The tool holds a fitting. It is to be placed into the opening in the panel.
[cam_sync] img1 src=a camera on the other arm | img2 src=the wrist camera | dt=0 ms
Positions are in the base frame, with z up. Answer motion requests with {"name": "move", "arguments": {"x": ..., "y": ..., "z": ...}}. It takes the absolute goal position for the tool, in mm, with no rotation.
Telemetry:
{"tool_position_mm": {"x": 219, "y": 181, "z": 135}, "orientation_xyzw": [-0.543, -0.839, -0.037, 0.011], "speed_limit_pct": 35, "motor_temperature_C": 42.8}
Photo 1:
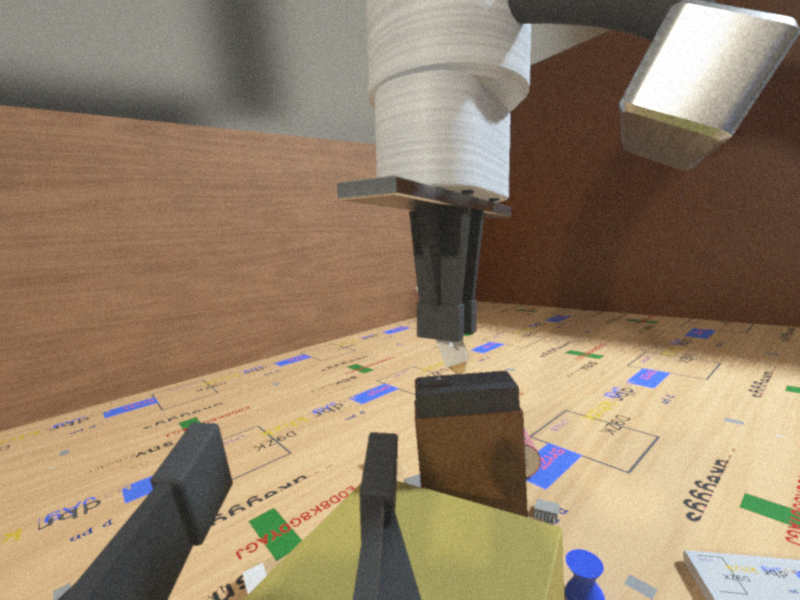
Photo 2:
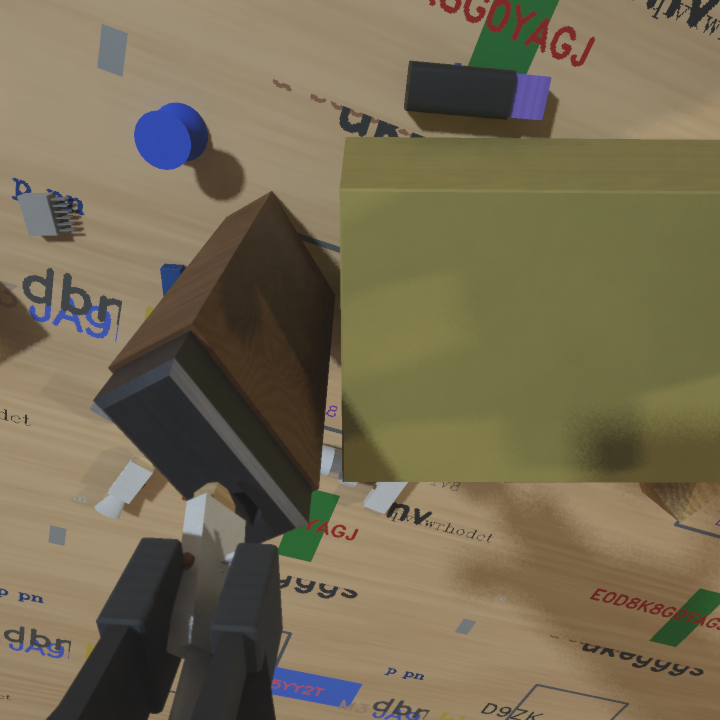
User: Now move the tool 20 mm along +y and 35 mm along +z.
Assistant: {"name": "move", "arguments": {"x": 219, "y": 201, "z": 170}}
